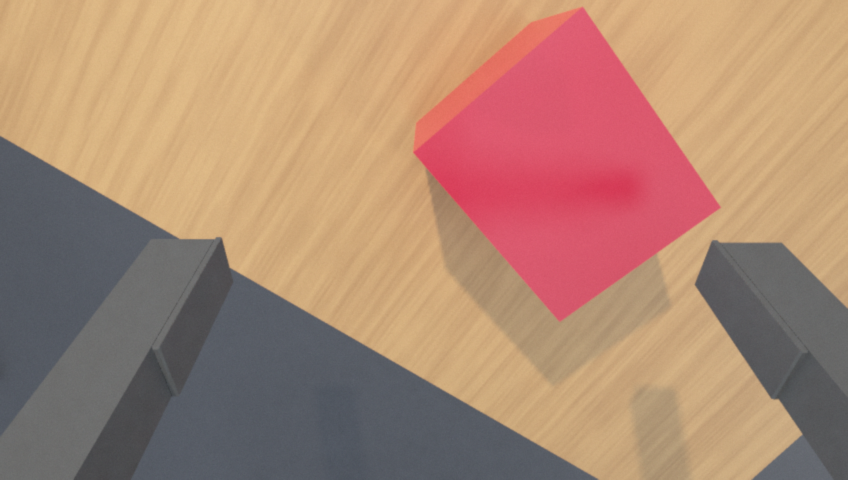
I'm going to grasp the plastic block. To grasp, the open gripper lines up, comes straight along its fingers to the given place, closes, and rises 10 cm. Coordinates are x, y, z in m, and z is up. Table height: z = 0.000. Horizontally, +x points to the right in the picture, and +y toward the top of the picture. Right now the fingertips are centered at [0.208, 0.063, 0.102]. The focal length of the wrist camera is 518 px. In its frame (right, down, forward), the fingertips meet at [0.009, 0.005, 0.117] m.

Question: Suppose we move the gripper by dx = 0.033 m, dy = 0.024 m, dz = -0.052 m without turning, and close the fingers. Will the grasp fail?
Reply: No.

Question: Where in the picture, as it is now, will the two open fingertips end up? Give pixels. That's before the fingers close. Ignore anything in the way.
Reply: [388, 122] and [738, 124]

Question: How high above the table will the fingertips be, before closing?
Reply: 0.050 m
